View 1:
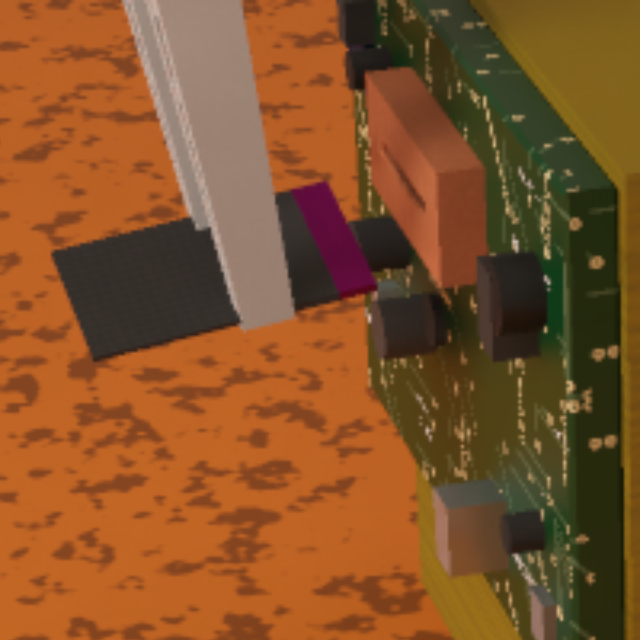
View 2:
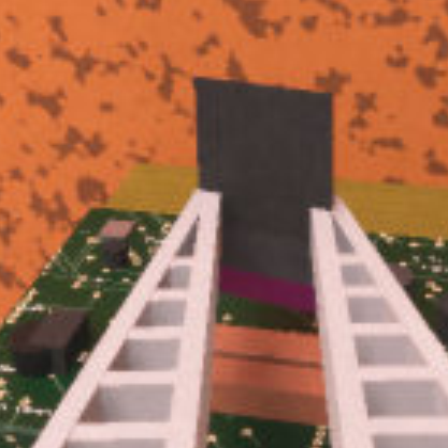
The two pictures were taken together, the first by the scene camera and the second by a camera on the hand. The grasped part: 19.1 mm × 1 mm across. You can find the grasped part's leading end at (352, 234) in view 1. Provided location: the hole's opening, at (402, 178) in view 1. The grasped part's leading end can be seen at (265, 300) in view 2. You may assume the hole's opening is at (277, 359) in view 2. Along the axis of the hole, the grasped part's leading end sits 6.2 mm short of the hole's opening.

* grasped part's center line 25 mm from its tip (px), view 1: (118, 294)
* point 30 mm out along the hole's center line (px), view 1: (117, 213)
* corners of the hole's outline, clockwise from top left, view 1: (379, 138), (425, 205), (425, 218), (380, 151)
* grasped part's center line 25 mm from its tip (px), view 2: (262, 123)
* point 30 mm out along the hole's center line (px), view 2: (269, 159)
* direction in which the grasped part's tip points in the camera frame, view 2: [0.01, 0.93, 0.37]
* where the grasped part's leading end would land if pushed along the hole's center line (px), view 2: (267, 337)
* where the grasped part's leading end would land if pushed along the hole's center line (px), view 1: (410, 227)
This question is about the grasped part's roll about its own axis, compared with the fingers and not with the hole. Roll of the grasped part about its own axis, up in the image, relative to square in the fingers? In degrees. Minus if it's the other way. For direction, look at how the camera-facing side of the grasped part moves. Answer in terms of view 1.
-27.2
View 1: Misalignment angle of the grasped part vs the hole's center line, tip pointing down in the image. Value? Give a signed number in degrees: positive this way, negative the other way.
-6.7
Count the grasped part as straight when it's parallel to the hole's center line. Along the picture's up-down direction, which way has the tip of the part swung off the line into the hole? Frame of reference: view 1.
Upward
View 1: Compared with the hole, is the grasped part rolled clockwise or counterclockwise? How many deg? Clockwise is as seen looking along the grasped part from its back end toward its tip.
clockwise, 12.8°
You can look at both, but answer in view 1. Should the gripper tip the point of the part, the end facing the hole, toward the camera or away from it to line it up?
Away from it
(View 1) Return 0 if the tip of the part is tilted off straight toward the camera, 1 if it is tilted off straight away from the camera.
0
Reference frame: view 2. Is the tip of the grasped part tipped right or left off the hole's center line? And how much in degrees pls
left, 1.3°
